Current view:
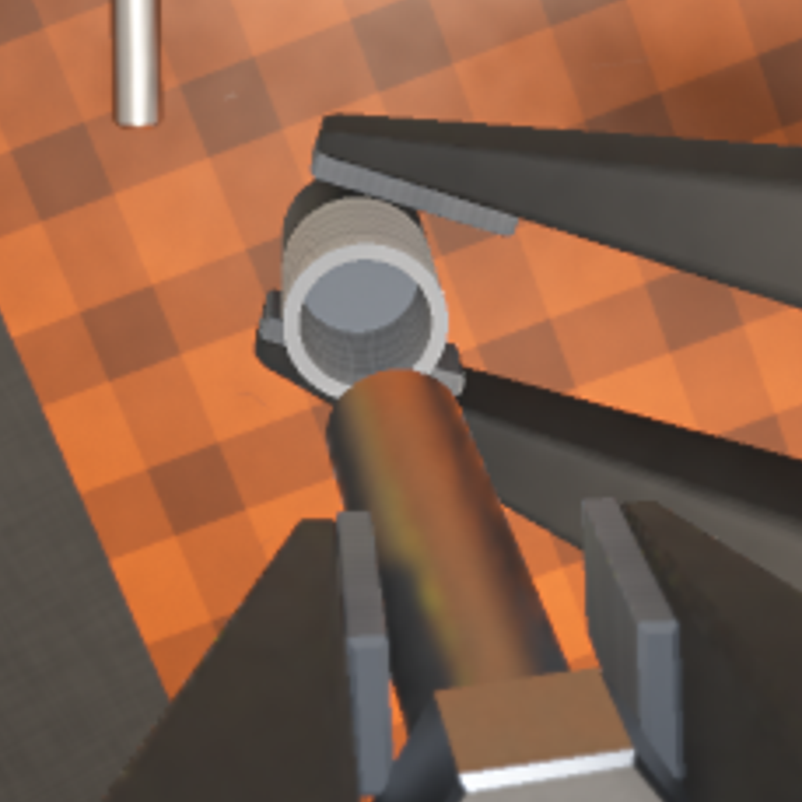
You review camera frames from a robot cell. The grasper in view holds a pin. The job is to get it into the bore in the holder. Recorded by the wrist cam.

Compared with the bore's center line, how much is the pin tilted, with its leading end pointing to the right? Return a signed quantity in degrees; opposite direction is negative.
-5
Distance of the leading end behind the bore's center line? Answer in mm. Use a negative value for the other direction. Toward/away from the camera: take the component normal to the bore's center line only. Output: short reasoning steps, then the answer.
Leading end at [390, 420], bore at [365, 323]
Gap along the axis ≈ 12.8 mm
Pushed straight in, it lands at [381, 365]
Its miss has a component of 43.2 px away from the viewer
Scale that way ≈ 11.11 px/mm
Offset = 43.2 / 11.11 = 3.9 mm
So: 3.9
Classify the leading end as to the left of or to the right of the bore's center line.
Right
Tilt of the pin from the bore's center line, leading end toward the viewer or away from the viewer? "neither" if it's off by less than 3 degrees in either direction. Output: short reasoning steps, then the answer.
Leading end at [390, 420]
30 mm back along its center line: [476, 666]
If it were straight, that would be at [420, 599]
The difference has a component of 79.5 px away from the viewer
At about 14.62 px/mm, that's 79.5 / 14.62 = 5.4 mm
Its rear end leans asin(5.4 / 30) = 10° that way, so its leading end points toward the viewer
So: Toward
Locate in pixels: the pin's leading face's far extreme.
[396, 463]
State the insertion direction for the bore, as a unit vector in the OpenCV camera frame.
[0.01, -0.17, 0.99]
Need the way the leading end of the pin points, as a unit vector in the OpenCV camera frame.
[-0.12, -0.33, 0.94]
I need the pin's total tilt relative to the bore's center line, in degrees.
12 degrees
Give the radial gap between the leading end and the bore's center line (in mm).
4.0 mm
